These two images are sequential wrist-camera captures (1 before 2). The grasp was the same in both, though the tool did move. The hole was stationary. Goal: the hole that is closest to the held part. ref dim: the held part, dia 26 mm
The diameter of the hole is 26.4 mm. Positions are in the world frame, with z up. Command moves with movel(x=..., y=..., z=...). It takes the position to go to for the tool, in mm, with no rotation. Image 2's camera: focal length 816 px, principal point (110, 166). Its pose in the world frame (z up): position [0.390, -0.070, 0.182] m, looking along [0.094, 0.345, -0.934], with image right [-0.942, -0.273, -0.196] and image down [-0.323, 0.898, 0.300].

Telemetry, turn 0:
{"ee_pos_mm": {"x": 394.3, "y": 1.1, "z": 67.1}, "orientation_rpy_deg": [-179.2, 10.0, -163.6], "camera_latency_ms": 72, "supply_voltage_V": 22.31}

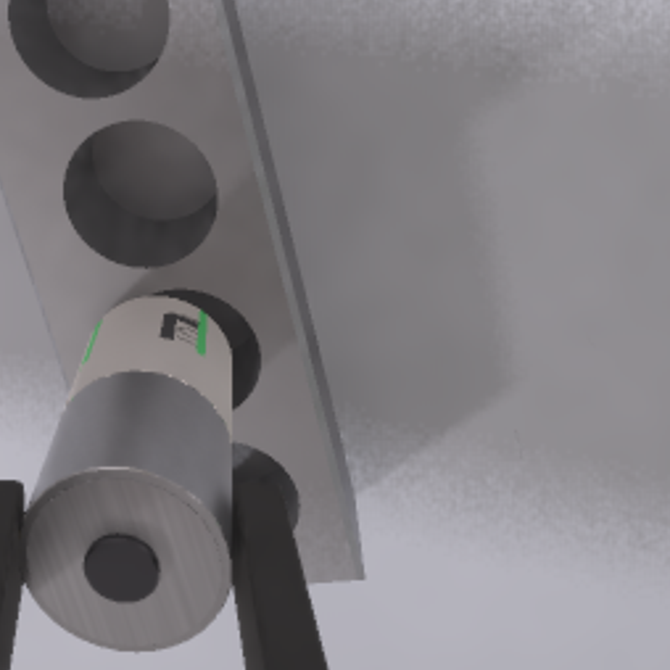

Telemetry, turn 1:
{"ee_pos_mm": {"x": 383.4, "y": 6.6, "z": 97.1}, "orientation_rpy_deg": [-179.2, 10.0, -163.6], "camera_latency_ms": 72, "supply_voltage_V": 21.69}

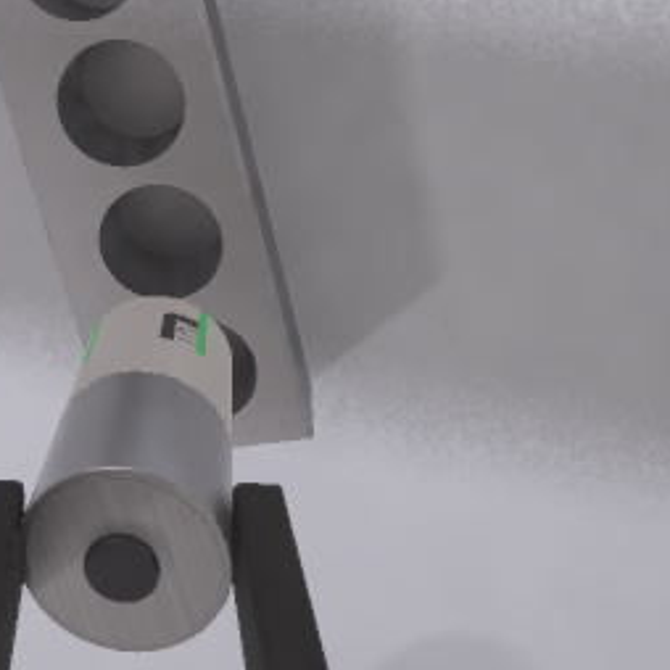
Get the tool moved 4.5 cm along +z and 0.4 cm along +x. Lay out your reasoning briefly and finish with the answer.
Now at {"x": 383.4, "y": 6.6, "z": 97.1}
Move by {"x": 4.0, "y": 0.0, "z": 45.0}
x: 383.4 + 4.0 = 387.4
y: 6.6 + 0.0 = 6.6
z: 97.1 + 45.0 = 142.1
So: movel(x=387.4, y=6.6, z=142.1)
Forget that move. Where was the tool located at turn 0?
{"x": 394.3, "y": 1.1, "z": 67.1}
